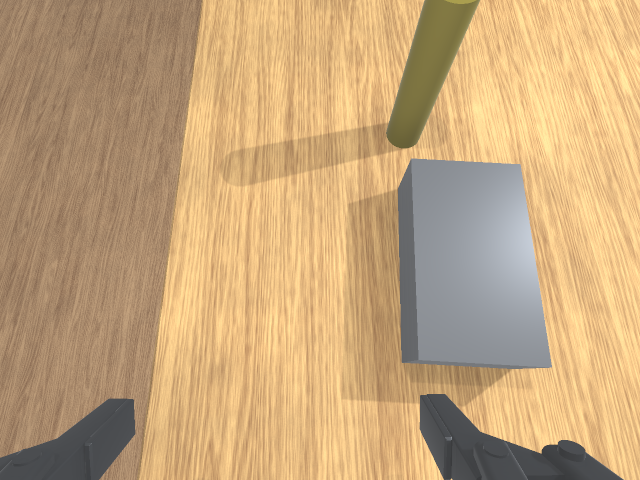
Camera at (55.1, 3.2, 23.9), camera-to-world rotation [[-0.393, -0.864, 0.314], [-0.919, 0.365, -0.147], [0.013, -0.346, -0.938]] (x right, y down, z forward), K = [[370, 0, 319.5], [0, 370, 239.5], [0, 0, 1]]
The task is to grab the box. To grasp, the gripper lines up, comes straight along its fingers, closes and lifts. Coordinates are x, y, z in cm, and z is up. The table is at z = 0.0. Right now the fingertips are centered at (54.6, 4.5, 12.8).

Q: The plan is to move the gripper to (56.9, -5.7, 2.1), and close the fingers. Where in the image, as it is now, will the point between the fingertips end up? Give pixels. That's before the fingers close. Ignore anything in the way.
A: (439, 284)

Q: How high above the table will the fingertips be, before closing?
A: 2.1 cm

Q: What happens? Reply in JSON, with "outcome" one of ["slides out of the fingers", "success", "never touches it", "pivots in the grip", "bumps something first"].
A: {"outcome": "bumps something first"}

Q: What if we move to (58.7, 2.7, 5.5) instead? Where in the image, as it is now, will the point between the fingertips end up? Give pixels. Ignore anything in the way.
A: (297, 301)

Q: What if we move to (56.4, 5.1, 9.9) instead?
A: (253, 363)
